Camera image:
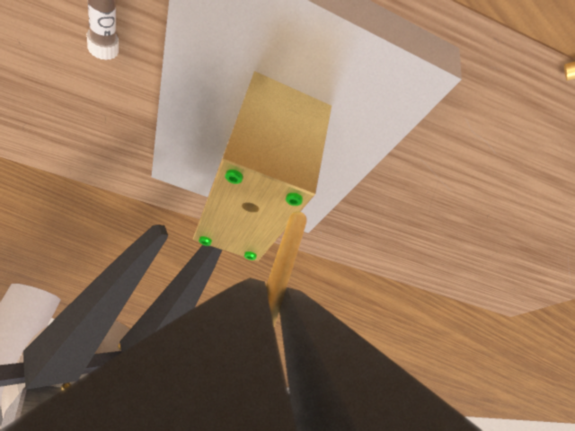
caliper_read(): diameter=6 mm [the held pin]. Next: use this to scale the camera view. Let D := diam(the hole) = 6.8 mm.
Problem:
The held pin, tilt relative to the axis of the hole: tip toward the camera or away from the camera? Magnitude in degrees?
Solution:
Away, 3.0 degrees

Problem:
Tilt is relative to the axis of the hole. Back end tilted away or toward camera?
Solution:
toward
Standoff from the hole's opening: 6.5 mm

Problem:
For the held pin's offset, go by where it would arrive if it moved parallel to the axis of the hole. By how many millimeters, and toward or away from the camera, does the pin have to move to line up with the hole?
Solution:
15.1 mm away from the camera.

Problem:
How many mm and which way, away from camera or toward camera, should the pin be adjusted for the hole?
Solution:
15.1 mm away from the camera.

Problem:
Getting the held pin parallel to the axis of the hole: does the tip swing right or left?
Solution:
Left

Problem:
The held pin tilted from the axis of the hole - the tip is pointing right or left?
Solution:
Right
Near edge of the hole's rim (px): (251, 202)
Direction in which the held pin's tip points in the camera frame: [0.26, -0.79, 0.56]
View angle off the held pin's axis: 55.1 degrees
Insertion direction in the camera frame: [0.18, -0.84, 0.51]
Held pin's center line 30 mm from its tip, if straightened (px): (282, 298)
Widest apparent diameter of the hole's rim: 18 px
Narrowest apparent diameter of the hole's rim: 9 px
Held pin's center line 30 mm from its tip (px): (273, 294)
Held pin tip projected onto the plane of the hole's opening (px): (303, 197)
